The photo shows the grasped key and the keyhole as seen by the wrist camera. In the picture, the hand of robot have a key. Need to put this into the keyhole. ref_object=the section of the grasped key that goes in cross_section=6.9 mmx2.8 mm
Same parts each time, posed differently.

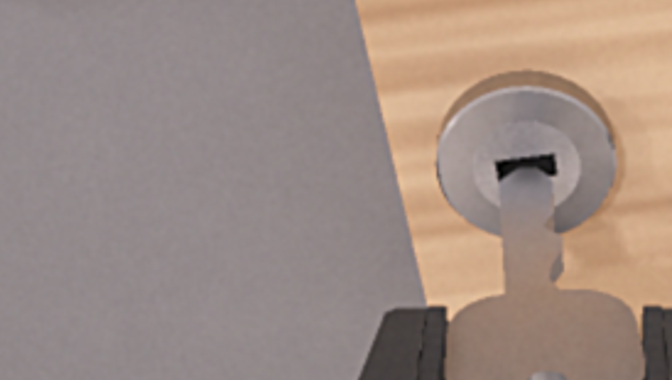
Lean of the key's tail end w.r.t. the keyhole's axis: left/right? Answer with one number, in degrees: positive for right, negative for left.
3

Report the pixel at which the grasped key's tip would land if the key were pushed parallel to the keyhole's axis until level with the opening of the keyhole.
(527, 176)

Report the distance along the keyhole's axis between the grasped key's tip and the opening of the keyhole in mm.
0.2 mm

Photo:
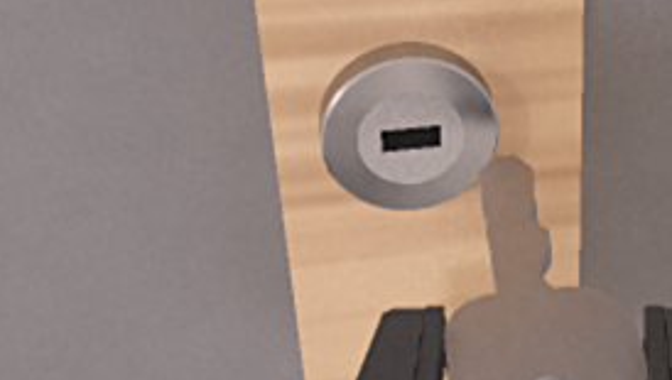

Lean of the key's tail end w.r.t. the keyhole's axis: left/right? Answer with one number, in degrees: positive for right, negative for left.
-4

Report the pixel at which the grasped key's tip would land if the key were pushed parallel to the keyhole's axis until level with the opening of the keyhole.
(497, 138)

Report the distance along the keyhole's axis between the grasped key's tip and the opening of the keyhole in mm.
6.2 mm
